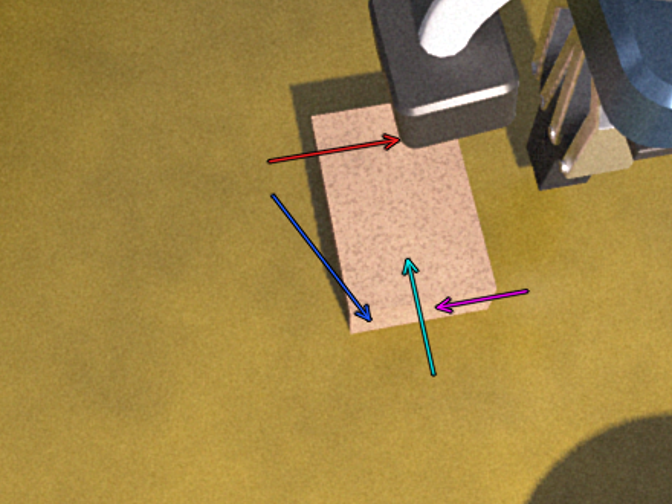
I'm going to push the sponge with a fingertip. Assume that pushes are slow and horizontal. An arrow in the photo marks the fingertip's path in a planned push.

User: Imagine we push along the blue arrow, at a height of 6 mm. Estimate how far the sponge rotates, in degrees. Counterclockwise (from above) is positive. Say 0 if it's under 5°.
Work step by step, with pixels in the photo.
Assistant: The push goes from [273, 195] to [369, 319].
In the photo, it goes mostly down.
The center of mass is at [399, 212]. Projected to the push's height, it's at [398, 218].
The push's line passes left of the center of mass.
Pushing down, left of the center of mass, turns it counterclockwise.
Answer: 16
